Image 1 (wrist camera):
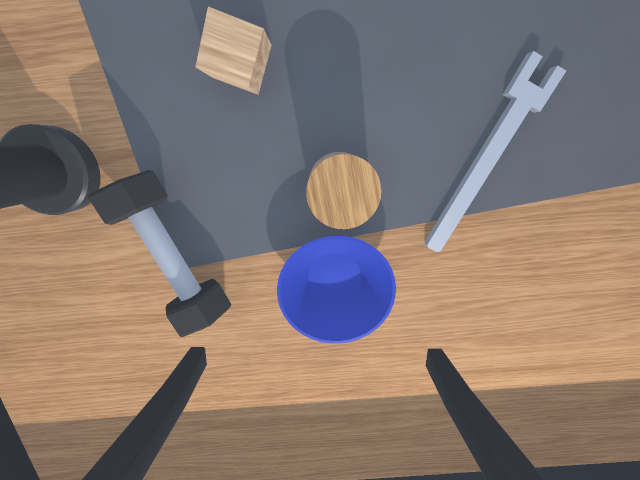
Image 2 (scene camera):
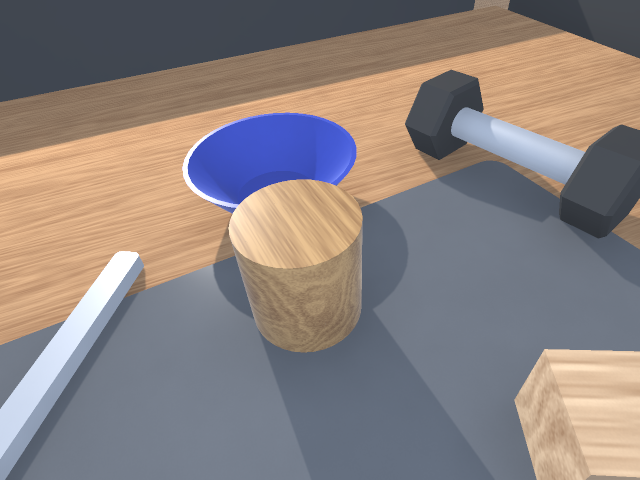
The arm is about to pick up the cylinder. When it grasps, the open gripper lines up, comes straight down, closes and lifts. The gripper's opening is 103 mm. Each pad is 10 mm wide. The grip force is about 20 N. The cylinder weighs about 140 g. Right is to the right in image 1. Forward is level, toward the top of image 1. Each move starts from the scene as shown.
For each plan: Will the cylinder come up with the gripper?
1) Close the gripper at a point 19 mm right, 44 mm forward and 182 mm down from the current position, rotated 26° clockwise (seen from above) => Yes.
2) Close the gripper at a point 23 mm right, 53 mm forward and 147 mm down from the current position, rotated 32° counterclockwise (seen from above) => No.
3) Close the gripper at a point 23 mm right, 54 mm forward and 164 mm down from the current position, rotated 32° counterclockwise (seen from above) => Yes.
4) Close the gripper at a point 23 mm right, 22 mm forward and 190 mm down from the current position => No.
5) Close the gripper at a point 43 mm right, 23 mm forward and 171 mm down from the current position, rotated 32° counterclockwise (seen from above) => No.
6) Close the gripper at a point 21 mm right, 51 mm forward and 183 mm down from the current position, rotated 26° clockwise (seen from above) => Yes.
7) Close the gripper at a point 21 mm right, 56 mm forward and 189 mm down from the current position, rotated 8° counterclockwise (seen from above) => Yes.
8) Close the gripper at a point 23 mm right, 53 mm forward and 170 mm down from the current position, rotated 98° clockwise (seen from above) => Yes.
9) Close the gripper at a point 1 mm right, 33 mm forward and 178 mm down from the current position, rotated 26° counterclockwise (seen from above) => No.
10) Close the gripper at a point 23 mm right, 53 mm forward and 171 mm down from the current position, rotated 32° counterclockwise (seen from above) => Yes.
